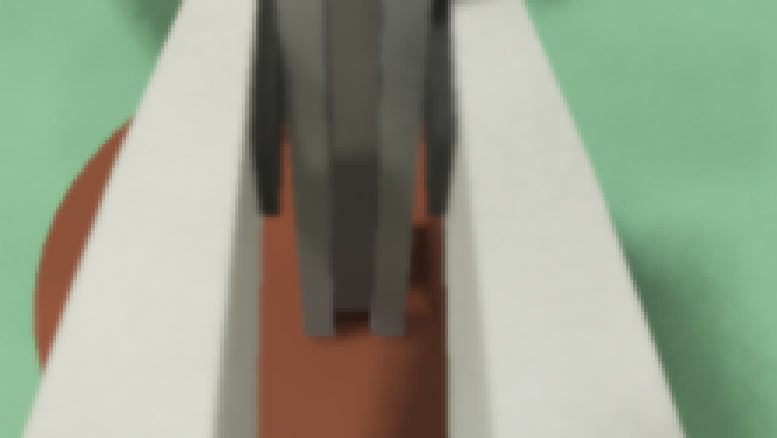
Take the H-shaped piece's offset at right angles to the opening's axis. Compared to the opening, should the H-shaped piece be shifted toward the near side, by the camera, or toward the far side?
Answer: Toward the far side, 3.7 mm.
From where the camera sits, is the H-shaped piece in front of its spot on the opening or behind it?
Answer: in front
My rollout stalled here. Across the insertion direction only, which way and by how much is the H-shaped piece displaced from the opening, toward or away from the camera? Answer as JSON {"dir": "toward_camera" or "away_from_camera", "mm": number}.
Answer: {"dir": "toward_camera", "mm": 3.7}
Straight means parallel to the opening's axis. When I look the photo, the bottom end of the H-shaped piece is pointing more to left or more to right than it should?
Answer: left
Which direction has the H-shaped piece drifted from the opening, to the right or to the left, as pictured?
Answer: It has drifted to the left.
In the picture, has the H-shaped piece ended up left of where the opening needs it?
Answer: Yes
